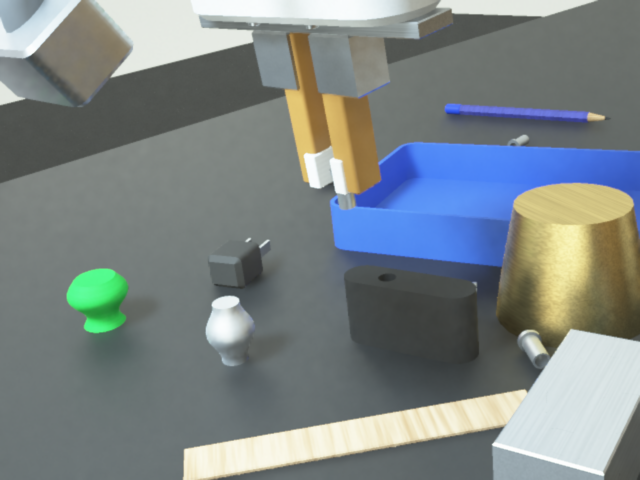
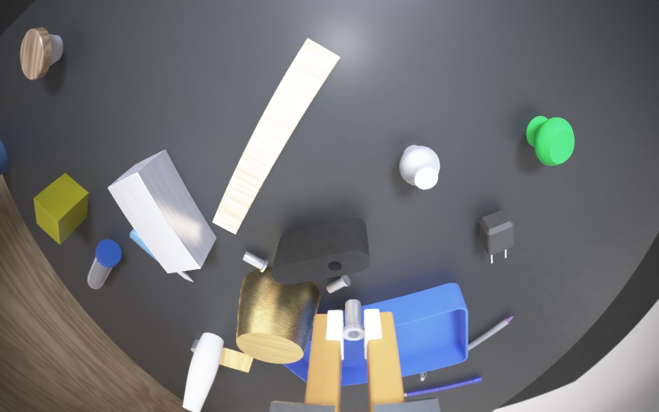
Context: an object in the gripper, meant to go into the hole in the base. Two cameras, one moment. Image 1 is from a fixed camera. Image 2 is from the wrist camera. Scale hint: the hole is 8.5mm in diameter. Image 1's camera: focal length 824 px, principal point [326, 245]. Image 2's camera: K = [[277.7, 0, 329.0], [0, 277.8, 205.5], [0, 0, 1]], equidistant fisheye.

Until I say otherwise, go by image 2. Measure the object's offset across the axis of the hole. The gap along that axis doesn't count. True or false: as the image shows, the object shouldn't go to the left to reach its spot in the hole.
False
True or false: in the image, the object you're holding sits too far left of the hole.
False
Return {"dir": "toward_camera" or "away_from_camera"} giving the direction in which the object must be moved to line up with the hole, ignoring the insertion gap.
{"dir": "away_from_camera"}
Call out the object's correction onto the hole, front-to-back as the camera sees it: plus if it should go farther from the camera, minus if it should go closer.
+10.8 mm
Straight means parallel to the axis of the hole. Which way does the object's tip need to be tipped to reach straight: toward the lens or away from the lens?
Toward the lens, by 5°.
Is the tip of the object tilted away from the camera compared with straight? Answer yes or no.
yes
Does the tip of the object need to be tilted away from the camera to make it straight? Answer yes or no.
no
